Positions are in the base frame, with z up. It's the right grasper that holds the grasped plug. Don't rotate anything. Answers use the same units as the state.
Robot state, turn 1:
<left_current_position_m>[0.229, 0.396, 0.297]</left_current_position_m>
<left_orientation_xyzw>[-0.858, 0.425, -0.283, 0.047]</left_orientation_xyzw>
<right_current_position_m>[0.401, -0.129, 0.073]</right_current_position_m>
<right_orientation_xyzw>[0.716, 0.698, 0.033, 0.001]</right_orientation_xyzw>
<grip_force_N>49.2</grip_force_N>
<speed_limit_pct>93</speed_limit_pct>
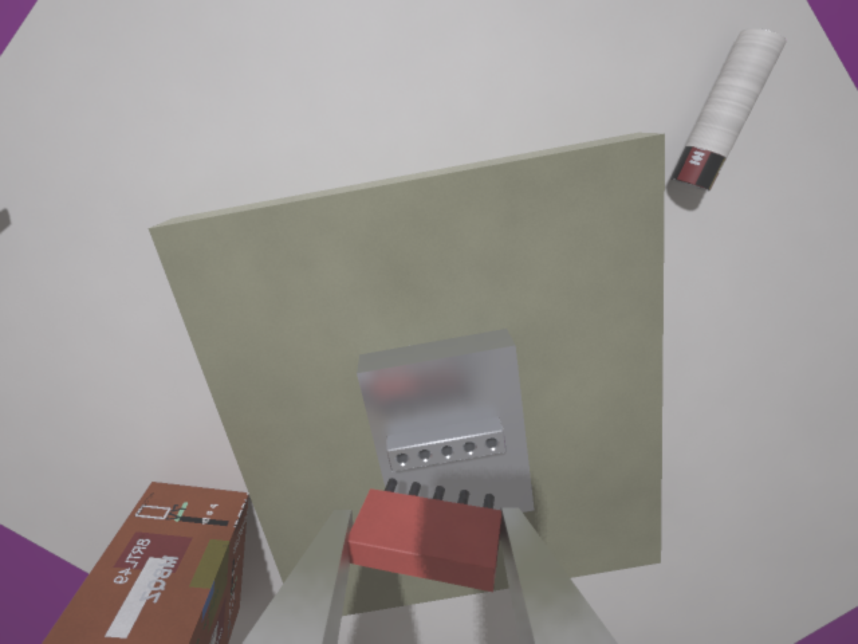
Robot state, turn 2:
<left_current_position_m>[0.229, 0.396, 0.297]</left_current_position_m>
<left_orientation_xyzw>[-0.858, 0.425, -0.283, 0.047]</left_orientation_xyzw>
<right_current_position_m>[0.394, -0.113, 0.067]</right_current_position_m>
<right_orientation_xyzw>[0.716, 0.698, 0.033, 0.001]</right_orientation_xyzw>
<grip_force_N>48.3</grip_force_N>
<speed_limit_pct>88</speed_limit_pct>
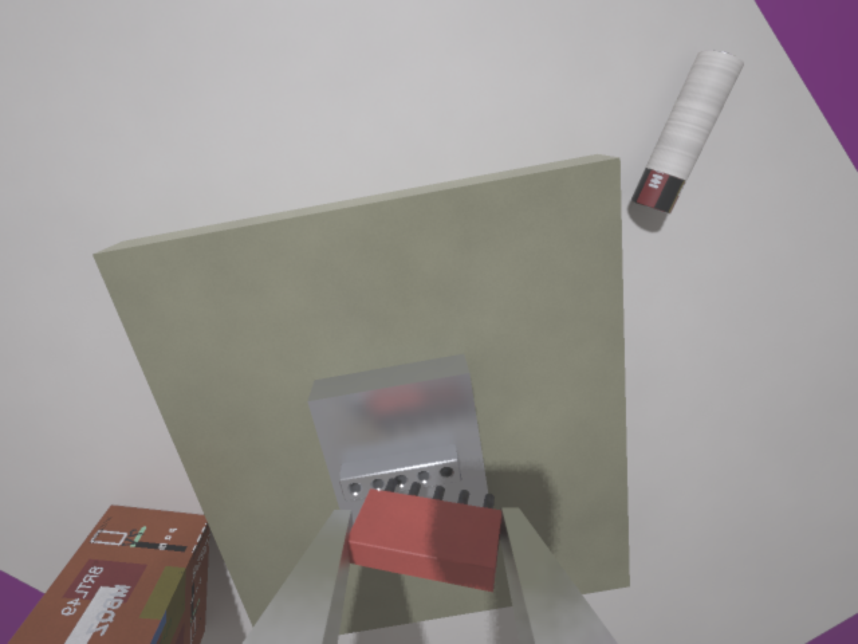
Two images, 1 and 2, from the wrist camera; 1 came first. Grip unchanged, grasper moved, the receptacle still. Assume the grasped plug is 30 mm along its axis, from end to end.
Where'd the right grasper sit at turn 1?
[0.401, -0.129, 0.073]
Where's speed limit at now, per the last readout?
88%
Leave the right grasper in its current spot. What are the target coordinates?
[0.394, -0.113, 0.067]
